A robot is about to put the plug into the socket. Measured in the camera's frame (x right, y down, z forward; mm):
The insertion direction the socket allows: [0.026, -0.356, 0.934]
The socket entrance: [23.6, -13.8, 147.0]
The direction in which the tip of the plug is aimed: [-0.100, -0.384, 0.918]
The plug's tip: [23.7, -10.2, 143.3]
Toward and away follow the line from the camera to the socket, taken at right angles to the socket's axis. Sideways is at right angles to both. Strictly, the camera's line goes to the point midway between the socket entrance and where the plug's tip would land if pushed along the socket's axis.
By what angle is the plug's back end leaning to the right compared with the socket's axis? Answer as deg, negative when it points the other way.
+6
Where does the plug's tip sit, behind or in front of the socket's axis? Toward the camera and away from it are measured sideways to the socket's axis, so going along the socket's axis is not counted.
Behind
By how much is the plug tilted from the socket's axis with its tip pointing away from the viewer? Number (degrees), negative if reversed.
-5
